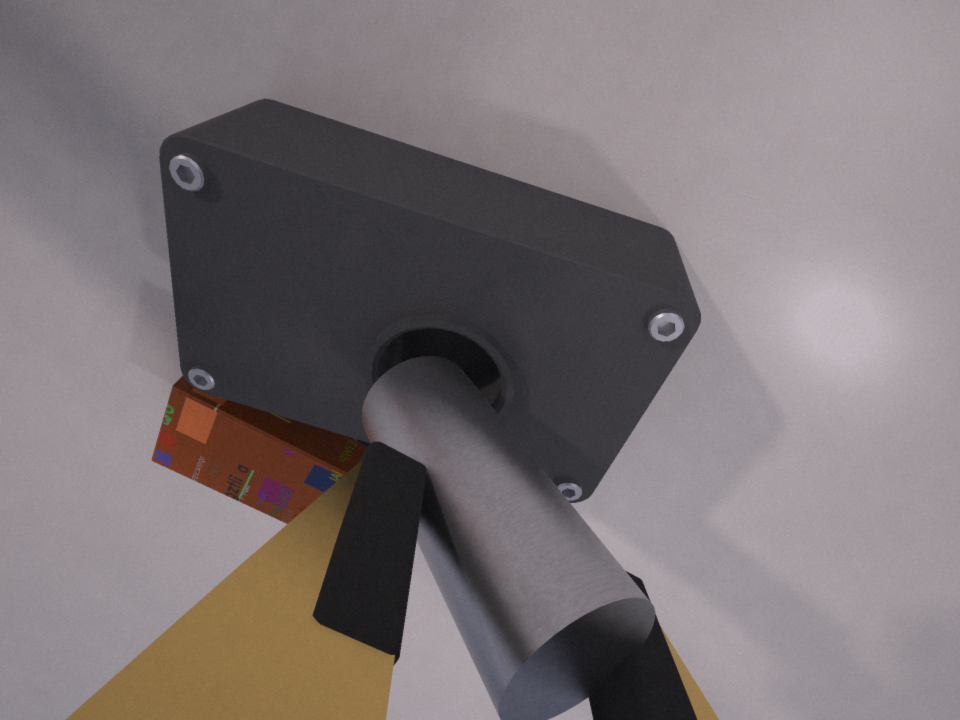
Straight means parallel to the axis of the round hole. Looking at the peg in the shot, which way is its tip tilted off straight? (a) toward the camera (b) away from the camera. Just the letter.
b

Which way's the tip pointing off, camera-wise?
Away from the camera.

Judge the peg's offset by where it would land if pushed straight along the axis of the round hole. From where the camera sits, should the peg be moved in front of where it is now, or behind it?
in front

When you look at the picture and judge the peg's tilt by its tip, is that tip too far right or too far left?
The tip is too far left.

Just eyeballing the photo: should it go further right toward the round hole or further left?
It should go further right.

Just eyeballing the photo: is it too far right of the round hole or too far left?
It's too far left.
